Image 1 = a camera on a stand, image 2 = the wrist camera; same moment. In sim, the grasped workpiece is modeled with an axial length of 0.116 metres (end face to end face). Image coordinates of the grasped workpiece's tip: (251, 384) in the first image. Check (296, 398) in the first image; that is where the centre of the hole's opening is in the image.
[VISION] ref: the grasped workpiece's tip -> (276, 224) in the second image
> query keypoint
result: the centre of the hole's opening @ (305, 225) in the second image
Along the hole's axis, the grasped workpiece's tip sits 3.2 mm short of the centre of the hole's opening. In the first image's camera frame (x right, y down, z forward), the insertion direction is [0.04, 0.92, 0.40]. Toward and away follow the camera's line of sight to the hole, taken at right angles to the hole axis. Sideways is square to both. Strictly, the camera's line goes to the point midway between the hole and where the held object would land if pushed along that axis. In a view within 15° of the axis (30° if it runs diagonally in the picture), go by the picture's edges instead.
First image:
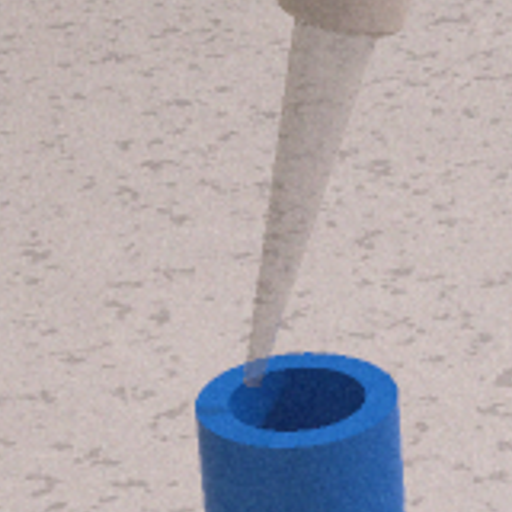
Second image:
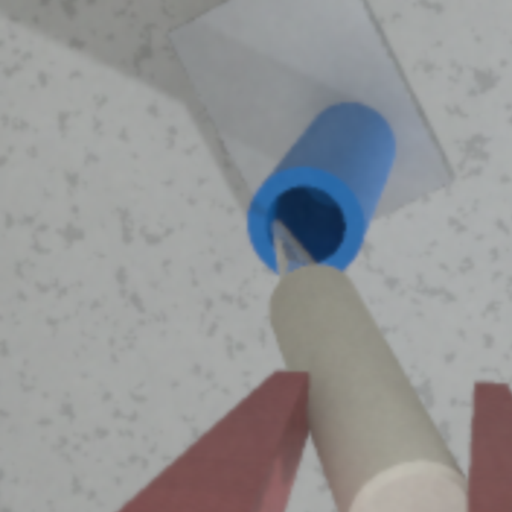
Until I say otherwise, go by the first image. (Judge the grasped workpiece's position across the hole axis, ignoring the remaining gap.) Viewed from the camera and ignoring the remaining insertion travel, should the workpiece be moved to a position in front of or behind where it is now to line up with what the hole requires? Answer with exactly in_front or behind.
behind
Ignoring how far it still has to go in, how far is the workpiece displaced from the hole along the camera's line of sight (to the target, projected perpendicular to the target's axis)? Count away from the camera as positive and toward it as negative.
-1.5 mm
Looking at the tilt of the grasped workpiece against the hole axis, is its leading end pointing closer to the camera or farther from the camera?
Closer
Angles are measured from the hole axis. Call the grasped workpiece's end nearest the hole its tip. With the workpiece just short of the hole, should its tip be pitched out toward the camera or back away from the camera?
Back away from the camera
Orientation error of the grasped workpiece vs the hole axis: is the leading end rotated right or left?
Left
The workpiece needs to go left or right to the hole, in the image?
Right
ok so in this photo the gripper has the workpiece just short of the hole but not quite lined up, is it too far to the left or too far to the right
too far to the left
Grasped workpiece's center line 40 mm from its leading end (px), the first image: (326, 67)
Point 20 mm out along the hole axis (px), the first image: (285, 247)
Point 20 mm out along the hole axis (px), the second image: (288, 254)
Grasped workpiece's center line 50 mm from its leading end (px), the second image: (317, 315)
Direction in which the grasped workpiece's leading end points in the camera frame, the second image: [-0.25, -0.34, 0.90]
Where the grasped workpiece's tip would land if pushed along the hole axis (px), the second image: (279, 220)
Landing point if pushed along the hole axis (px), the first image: (253, 408)
